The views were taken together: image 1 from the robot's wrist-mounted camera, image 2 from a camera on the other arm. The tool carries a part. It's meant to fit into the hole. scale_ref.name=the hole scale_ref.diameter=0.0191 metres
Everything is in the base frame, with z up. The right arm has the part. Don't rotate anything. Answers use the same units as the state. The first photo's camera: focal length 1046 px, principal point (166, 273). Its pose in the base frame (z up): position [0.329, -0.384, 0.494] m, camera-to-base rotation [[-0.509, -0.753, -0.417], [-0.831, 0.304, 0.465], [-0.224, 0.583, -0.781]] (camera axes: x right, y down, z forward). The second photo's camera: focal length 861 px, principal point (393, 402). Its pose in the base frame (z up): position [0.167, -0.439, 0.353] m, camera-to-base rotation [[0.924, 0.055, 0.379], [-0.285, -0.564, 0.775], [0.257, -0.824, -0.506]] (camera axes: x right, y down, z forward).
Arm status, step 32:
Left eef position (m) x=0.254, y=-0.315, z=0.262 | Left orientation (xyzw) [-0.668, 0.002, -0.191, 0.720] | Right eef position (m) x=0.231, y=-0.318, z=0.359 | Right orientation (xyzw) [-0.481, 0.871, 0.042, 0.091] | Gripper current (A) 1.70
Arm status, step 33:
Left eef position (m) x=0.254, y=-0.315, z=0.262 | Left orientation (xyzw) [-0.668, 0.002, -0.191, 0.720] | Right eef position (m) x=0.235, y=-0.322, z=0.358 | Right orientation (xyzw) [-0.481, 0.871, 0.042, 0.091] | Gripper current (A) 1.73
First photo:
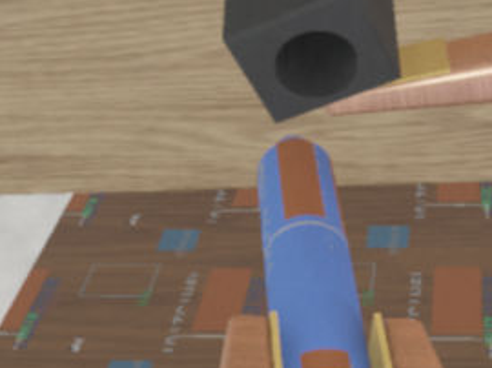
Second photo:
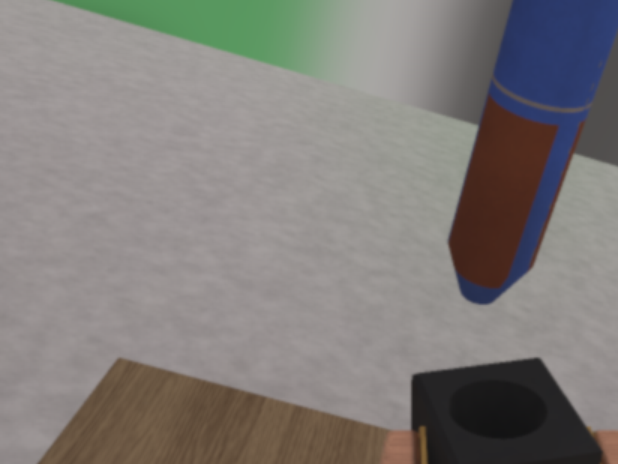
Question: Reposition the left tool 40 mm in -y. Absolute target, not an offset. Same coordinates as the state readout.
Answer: x=0.254, y=-0.355, z=0.262
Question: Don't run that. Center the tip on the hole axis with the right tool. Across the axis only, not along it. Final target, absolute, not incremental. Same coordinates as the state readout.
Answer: x=0.237, y=-0.330, z=0.359
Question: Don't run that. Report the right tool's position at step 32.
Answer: x=0.231, y=-0.318, z=0.359
